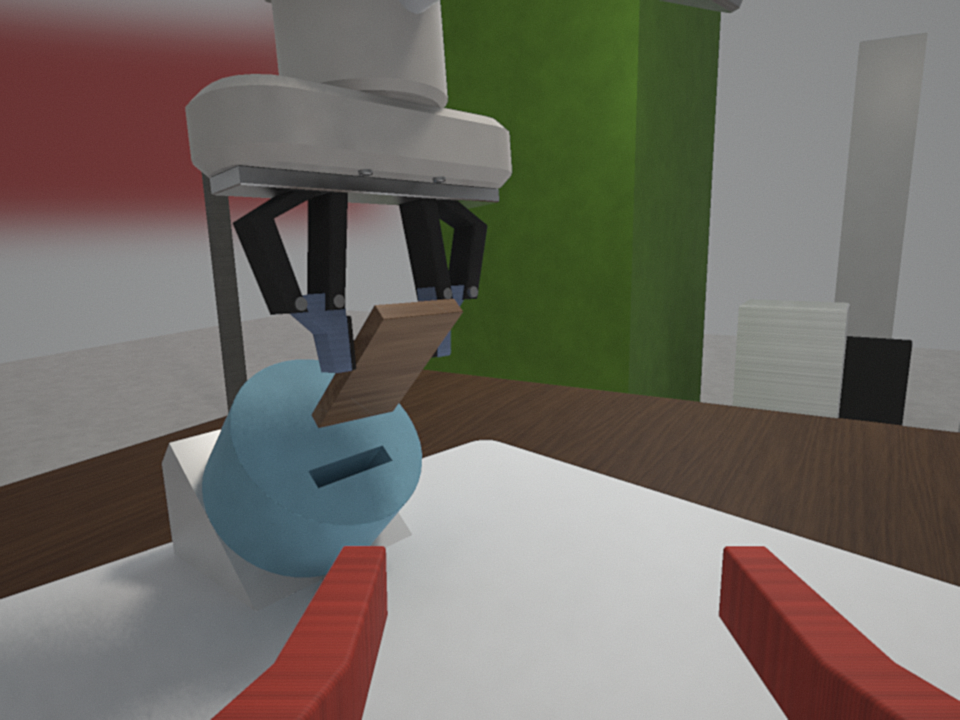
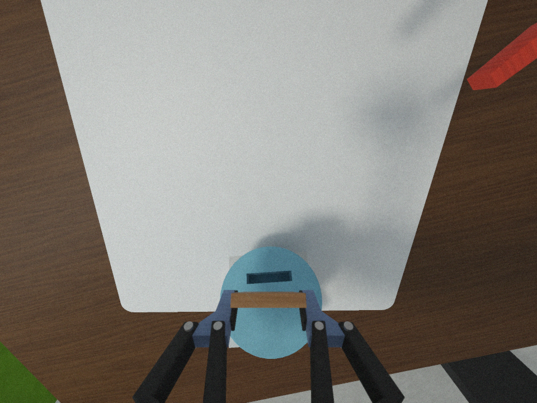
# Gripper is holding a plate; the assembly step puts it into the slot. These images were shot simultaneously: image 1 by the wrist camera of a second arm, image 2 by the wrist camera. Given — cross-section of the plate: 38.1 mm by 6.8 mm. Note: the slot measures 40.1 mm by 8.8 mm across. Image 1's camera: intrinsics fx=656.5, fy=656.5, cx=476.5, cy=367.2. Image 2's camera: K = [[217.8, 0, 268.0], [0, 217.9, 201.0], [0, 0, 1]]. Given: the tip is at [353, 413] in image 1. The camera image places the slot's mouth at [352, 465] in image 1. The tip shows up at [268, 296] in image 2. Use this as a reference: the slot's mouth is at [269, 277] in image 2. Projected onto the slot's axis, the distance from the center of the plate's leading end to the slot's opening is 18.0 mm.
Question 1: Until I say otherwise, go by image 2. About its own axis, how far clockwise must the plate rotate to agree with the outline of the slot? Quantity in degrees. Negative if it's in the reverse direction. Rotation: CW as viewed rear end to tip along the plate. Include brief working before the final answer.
Across its tip, its midline runs from [244, 296] to [292, 296]
Matched to the slot, that would run from [244, 298] to [292, 294]
So it's rolled about 4° clockwise
Answer: -4
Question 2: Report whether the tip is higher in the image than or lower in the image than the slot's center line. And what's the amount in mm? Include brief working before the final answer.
Tip at [268, 296], slot at [269, 277]
Gap along the axis ≈ 18.0 mm
Pushed straight in, it lands at [268, 295]
Its miss has a component of 18.4 px toward the bottom of the picture
Scale that way ≈ 1.23 px/mm
Offset = 18.4 / 1.23 = 15.0 mm
Answer: 15.0 mm lower
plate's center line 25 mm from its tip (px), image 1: [377, 376]
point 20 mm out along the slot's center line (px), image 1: [370, 439]
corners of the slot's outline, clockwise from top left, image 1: [307, 471], [382, 445], [392, 460], [318, 488]
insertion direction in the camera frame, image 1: [-0.49, 0.63, 0.60]
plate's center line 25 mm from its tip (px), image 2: [268, 297]
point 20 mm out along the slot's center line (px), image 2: [269, 276]
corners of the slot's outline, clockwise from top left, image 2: [246, 273], [291, 270], [292, 281], [246, 284]
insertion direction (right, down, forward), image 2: [0.00, 0.37, 0.93]
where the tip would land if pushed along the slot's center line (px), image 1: [338, 437]
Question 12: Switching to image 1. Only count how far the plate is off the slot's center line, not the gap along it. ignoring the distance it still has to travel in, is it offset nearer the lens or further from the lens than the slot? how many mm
further from the lens, 9.1 mm
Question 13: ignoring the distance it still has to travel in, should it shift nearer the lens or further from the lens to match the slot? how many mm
nearer the lens, 9.1 mm
